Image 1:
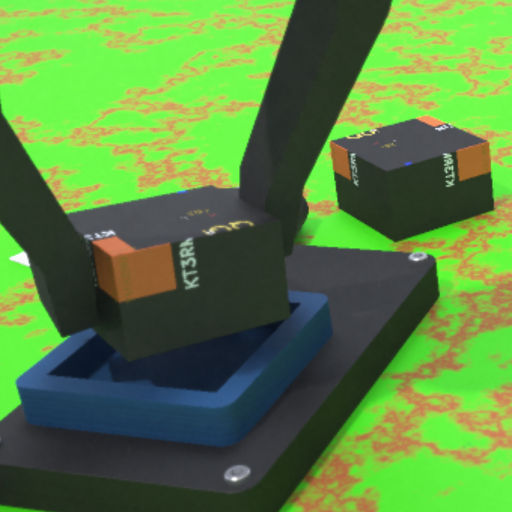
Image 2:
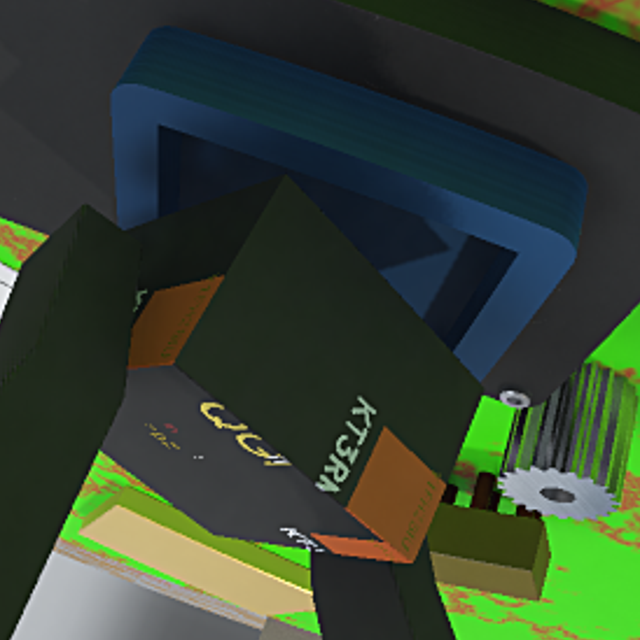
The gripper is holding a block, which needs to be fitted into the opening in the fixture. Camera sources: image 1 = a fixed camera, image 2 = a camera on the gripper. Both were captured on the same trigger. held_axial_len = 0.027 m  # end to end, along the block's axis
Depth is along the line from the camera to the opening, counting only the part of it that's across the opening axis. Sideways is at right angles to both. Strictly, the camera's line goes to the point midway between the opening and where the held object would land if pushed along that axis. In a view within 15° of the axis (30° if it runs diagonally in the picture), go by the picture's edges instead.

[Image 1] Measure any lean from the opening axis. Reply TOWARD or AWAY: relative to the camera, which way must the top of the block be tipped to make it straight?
TOWARD
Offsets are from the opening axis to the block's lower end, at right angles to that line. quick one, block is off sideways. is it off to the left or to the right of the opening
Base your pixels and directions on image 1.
to the right
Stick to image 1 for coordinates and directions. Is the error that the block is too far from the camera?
Yes
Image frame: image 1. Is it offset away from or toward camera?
Away
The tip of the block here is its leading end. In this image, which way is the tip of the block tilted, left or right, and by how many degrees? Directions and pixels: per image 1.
Left, 3.4 degrees
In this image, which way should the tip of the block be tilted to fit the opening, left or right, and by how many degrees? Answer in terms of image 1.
Right, 3.4 degrees
